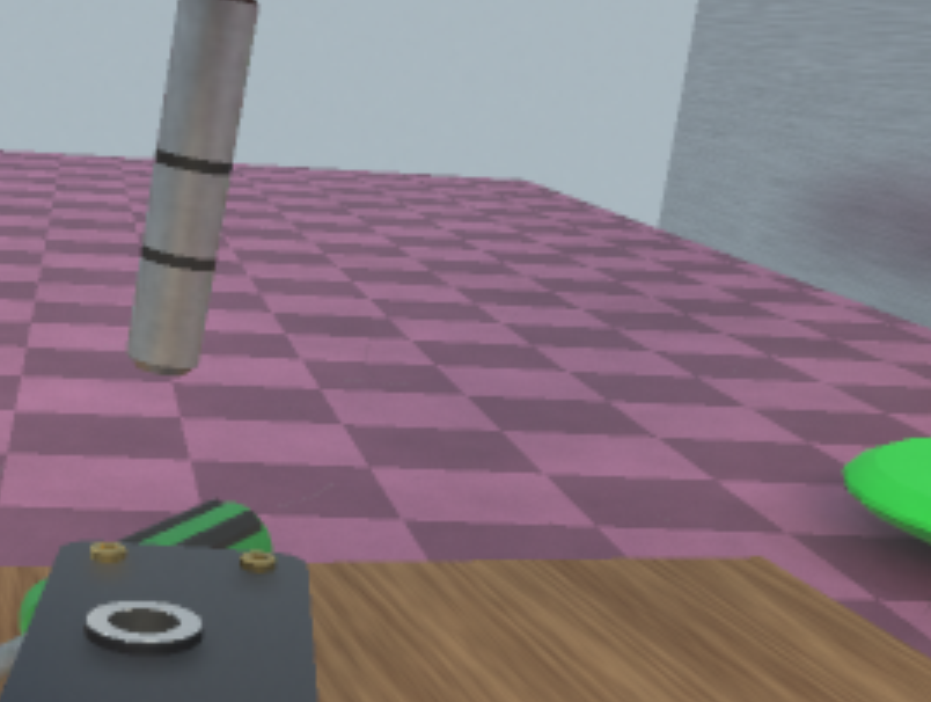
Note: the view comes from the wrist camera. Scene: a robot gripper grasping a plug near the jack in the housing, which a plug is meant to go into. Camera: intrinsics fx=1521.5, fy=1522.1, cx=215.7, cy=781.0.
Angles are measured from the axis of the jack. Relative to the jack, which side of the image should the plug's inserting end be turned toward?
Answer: Right
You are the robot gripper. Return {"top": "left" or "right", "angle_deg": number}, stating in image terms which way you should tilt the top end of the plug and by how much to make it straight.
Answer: {"top": "left", "angle_deg": 7}
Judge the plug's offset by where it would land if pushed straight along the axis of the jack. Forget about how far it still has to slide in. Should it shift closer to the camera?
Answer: No
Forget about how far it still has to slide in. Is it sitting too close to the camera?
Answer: Yes
